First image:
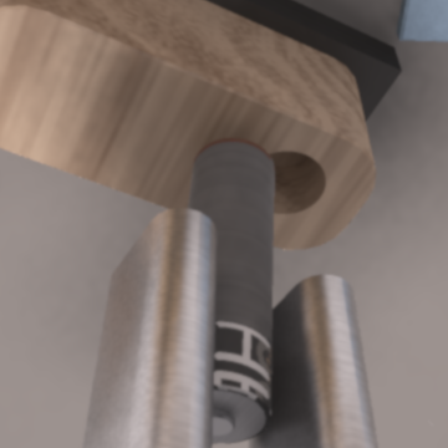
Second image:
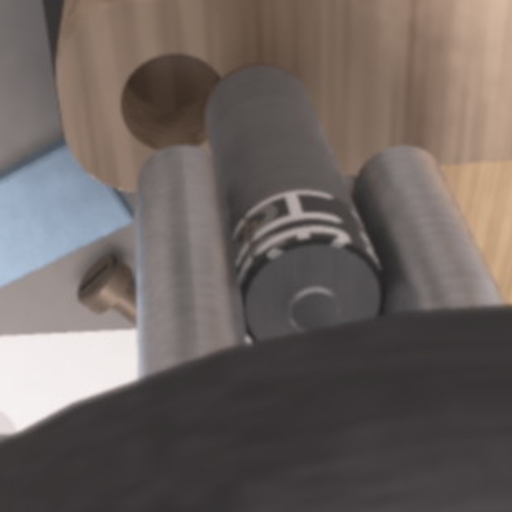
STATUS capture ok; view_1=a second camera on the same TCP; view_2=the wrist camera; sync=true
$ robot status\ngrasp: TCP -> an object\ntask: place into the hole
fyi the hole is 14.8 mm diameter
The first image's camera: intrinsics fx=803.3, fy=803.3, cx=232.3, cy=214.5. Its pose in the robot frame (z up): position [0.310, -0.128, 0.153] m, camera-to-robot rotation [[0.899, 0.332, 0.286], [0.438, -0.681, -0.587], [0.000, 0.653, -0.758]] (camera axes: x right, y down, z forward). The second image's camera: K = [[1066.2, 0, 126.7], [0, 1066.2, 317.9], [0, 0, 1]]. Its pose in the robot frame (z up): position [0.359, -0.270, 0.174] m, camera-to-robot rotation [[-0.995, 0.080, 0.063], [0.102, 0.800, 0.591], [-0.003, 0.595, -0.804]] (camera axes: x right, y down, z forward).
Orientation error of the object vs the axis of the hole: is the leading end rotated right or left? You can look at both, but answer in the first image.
Right
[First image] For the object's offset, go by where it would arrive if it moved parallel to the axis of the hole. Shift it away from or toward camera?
Away
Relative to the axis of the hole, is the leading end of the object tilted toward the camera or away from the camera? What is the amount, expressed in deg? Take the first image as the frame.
Toward, 3.4°
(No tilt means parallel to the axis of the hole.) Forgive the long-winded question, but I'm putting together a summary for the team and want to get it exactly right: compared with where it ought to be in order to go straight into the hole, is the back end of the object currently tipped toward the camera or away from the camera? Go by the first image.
Away
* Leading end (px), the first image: (233, 168)
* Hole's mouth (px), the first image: (285, 183)
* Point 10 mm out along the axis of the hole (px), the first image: (288, 219)
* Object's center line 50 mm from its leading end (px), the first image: (216, 417)
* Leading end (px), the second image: (256, 113)
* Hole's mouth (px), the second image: (174, 104)
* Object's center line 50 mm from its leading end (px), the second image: (312, 304)
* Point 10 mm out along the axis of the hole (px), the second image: (176, 137)
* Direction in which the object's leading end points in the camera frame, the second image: [0.00, -0.53, 0.85]
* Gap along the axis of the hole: 2.9 mm
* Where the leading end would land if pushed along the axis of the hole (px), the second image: (254, 103)
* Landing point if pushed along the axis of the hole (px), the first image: (233, 158)
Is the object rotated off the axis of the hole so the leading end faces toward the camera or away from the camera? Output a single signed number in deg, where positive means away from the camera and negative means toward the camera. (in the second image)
+4.3
